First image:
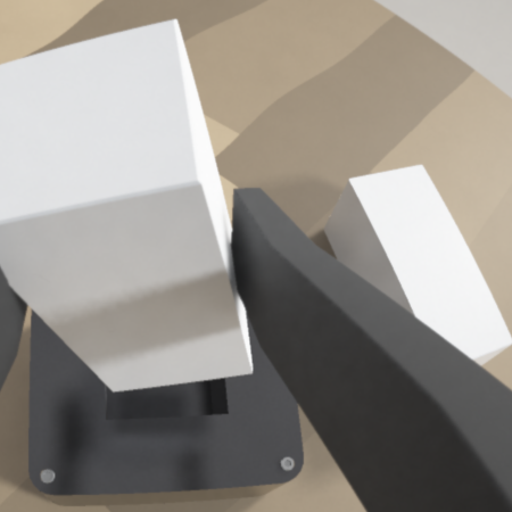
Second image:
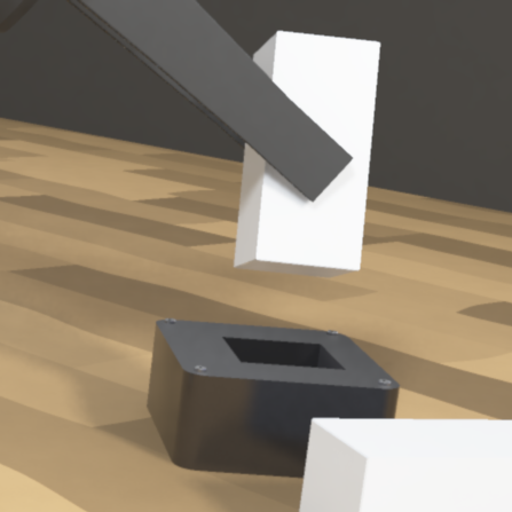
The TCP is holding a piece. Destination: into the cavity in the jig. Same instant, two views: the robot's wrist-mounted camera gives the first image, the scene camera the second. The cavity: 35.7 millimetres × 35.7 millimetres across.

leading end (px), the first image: (177, 319)
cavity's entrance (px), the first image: (164, 359)
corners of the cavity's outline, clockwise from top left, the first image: (102, 306), (217, 302), (228, 414), (105, 419)
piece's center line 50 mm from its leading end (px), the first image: (123, 210)
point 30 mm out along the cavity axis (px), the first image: (171, 319)
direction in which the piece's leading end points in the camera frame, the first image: [0.30, 0.45, 0.84]
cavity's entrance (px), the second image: (282, 352)
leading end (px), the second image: (294, 269)
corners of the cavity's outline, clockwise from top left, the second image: (221, 336), (320, 343), (346, 369), (240, 362)
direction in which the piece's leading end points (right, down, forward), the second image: [-0.10, 0.99, -0.04]
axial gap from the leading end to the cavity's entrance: 30 mm
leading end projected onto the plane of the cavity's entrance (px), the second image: (283, 353)
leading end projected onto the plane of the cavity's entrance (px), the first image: (169, 358)

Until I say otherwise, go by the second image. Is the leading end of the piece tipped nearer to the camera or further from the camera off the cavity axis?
nearer

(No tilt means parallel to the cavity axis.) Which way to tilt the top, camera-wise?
Toward the camera.

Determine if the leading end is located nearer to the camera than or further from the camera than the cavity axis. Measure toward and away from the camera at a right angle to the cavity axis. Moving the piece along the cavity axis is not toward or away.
nearer

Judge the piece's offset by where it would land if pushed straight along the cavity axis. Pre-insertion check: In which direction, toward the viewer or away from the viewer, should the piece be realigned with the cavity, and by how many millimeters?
Away from the viewer, 1 mm

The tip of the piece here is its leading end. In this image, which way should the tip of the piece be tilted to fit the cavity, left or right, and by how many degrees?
Left, 2 degrees

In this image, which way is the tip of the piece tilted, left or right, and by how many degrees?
Right, 2 degrees
